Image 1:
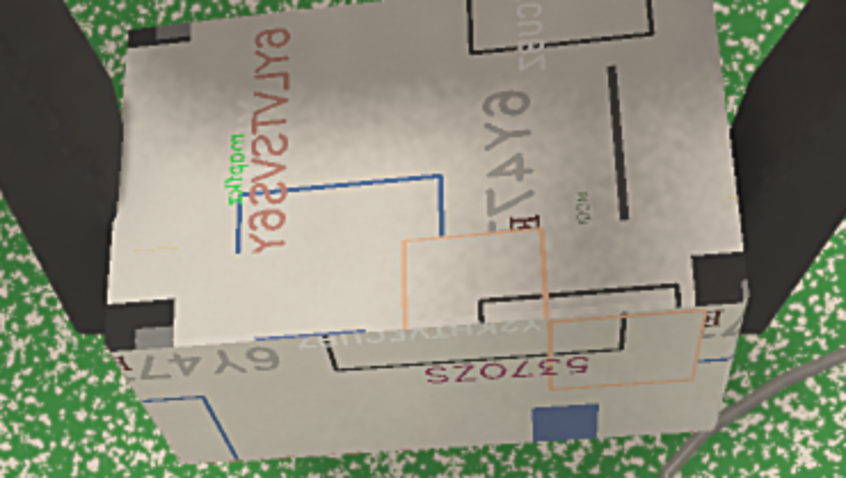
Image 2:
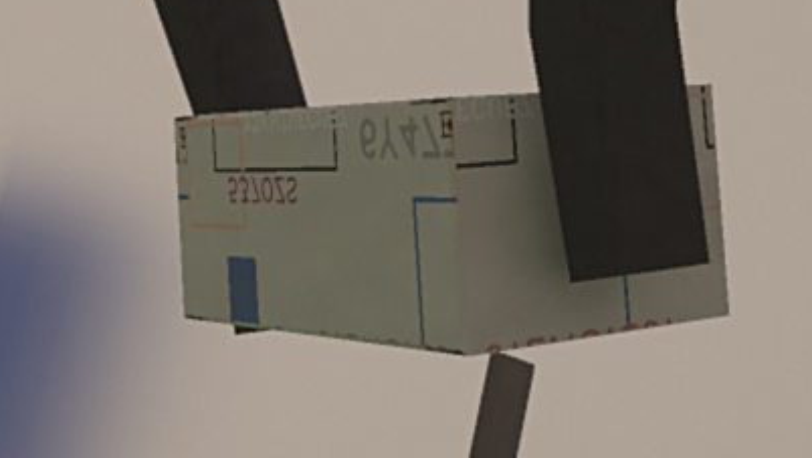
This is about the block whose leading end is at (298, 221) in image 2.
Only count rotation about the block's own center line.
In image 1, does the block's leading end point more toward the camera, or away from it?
Away
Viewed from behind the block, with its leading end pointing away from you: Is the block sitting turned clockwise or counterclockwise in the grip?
Counterclockwise
